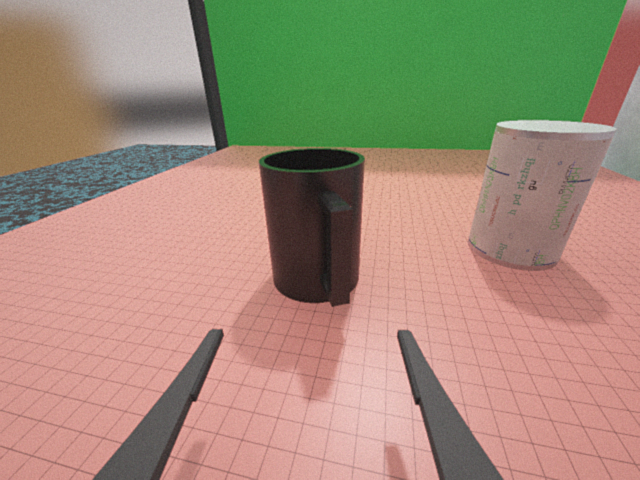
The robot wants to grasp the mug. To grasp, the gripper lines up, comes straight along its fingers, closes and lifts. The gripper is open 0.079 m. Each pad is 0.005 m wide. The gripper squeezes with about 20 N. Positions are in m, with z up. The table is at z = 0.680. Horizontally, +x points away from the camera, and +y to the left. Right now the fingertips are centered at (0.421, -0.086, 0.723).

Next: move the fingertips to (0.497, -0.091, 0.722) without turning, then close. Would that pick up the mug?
Yes.

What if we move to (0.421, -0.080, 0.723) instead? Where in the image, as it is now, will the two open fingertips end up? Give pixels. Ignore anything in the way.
(211, 331) and (383, 332)

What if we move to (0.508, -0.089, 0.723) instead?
(263, 241) and (372, 240)
